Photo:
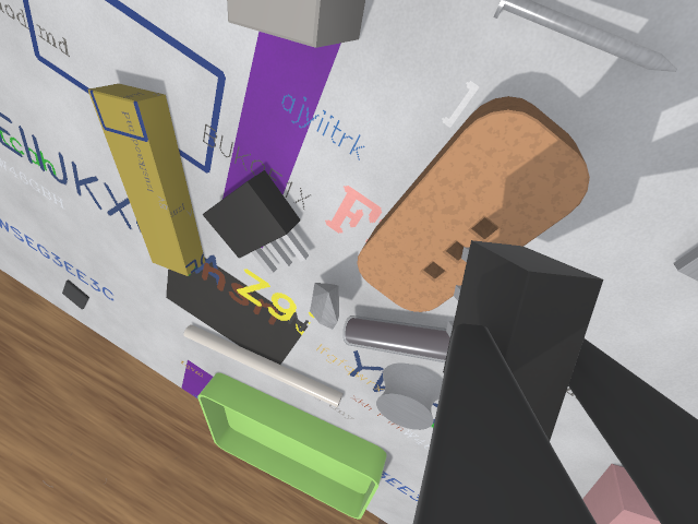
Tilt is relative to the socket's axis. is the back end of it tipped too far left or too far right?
right

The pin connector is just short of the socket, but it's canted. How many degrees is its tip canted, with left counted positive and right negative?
+21°

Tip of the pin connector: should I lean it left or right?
Right.

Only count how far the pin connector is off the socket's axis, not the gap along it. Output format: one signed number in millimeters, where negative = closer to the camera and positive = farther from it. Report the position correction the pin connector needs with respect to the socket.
-4.3

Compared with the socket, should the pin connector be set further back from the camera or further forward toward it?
Further forward

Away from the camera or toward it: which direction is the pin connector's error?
Away from the camera.

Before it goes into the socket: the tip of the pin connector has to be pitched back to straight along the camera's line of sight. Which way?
Toward the lens

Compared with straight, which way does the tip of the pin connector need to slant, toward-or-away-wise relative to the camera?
Toward the camera

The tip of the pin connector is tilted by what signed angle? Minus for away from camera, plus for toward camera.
-23°

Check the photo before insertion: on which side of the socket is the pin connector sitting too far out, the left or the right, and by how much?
The right, 3.2 mm

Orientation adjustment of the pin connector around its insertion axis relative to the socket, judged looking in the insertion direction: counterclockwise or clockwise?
clockwise
